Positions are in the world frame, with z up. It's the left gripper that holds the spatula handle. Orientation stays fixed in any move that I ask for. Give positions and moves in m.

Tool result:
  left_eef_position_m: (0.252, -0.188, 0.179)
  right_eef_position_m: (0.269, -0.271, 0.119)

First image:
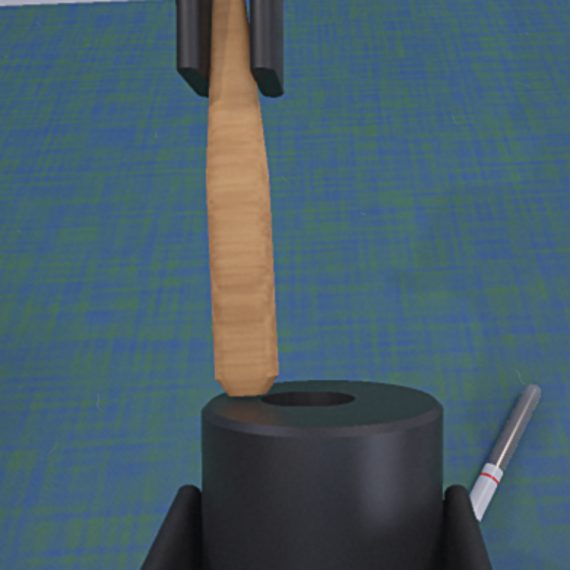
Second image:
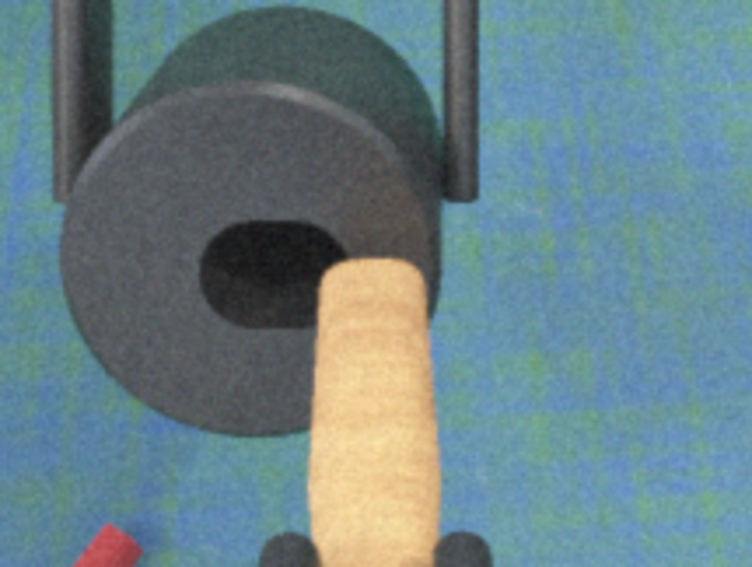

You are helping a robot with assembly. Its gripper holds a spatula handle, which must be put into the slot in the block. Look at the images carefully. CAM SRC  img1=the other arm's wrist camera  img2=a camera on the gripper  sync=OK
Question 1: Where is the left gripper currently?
(0.252, -0.188, 0.179)
